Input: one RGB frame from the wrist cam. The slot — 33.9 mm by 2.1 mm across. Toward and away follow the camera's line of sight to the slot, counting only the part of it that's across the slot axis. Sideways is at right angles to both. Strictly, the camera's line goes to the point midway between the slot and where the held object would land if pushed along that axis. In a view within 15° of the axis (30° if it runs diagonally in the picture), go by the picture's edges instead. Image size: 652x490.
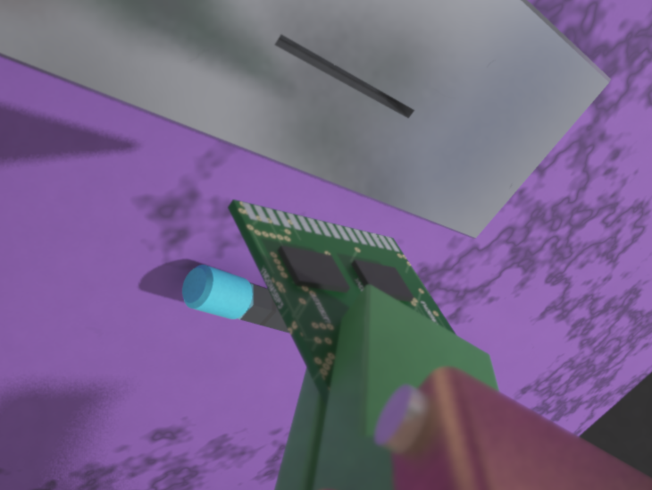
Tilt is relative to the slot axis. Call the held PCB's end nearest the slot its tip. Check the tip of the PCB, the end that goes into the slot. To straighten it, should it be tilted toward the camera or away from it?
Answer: Away from it
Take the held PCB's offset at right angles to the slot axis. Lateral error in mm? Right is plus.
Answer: -18.8 mm
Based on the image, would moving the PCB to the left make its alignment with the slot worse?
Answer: Yes
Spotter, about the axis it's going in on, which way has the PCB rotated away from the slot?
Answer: Counterclockwise
